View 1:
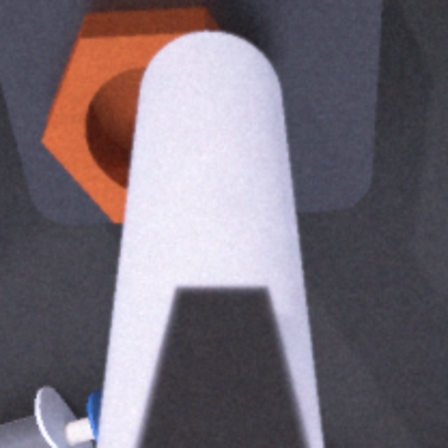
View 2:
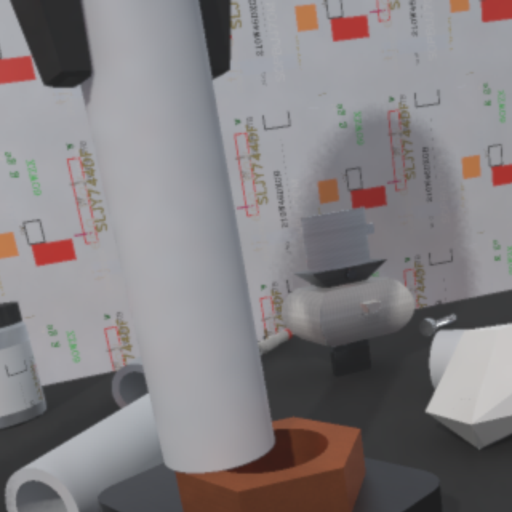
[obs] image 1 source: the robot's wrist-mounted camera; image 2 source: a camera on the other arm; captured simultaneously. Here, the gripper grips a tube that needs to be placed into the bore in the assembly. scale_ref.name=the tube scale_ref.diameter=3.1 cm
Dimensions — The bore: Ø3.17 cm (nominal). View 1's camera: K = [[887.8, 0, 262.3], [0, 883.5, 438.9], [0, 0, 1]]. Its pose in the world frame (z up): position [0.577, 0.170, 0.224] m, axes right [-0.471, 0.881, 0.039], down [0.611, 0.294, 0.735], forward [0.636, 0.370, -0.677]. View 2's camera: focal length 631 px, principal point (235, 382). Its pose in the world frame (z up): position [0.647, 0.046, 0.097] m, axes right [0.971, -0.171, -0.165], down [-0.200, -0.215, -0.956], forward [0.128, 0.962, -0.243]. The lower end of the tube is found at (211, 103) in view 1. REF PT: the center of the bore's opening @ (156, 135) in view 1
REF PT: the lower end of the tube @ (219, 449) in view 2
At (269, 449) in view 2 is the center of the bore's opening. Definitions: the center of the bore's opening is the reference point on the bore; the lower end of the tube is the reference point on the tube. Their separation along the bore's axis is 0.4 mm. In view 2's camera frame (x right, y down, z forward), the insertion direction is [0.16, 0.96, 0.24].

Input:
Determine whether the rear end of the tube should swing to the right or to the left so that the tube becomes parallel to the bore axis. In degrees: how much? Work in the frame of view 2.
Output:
right, 0.7°
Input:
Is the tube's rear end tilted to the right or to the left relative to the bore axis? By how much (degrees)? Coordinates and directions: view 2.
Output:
left, 0.7°
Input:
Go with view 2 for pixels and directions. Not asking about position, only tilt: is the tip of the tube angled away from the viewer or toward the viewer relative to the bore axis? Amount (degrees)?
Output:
away, 0.4°
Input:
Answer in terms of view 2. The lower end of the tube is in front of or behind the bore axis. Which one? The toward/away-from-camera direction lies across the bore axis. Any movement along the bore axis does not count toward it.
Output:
behind
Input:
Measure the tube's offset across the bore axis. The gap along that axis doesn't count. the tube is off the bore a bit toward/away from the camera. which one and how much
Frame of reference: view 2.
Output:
away, 6 mm
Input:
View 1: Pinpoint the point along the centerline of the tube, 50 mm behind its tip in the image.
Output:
(211, 231)
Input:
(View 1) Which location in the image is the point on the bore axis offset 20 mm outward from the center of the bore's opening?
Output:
(152, 183)
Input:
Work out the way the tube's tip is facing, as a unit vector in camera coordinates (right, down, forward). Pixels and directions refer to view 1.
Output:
[-0.04, -0.73, 0.69]
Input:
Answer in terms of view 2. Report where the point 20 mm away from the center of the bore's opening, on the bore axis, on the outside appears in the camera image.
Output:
(257, 377)
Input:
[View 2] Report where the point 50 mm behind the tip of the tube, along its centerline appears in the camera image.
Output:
(183, 268)
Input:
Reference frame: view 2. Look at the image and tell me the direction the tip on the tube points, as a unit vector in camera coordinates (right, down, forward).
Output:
[0.18, 0.95, 0.25]
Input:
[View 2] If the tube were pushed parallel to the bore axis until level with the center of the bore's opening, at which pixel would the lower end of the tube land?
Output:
(219, 450)
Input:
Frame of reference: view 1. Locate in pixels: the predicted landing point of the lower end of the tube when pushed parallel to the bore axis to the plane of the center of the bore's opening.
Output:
(211, 102)
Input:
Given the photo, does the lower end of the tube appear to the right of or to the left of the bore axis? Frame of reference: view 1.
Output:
right
